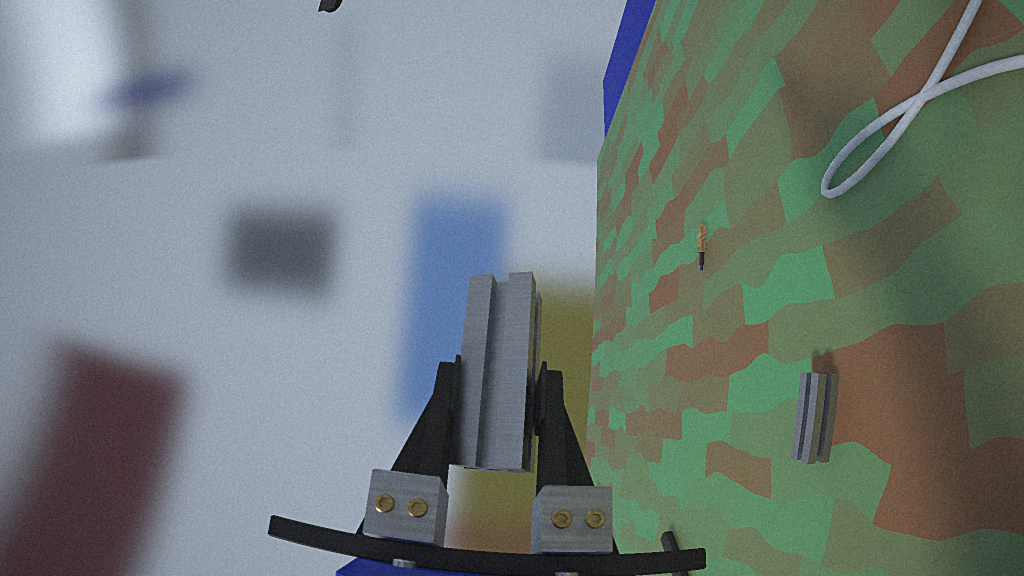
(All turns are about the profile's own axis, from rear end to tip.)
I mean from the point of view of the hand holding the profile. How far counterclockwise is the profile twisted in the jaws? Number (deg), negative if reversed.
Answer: 15
